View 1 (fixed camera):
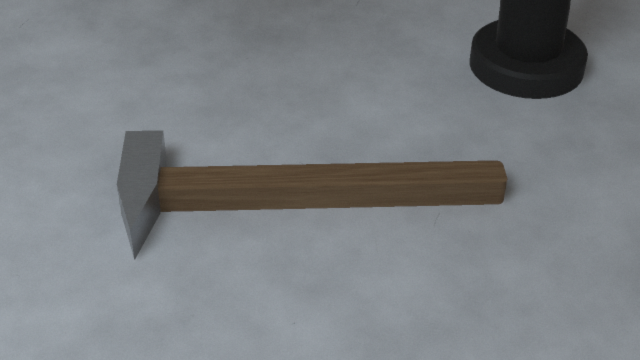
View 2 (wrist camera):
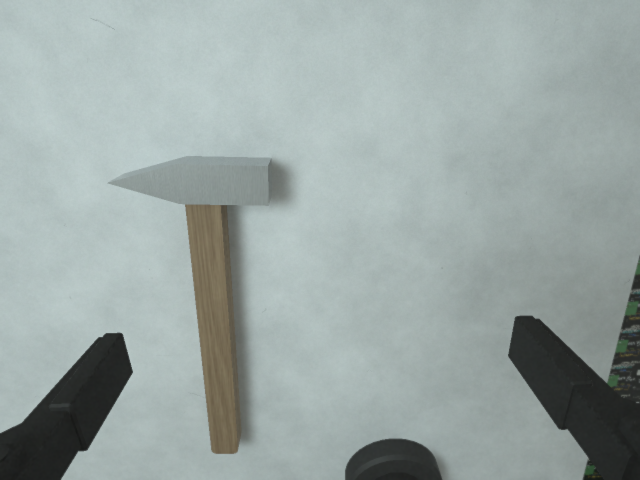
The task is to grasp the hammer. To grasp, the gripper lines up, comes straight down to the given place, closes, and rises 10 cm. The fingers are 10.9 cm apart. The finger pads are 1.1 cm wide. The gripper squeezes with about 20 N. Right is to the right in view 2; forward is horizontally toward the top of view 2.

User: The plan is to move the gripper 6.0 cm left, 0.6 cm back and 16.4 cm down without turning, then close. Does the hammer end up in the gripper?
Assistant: Yes.

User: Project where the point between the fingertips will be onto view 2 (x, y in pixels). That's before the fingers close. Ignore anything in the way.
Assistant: (224, 198)
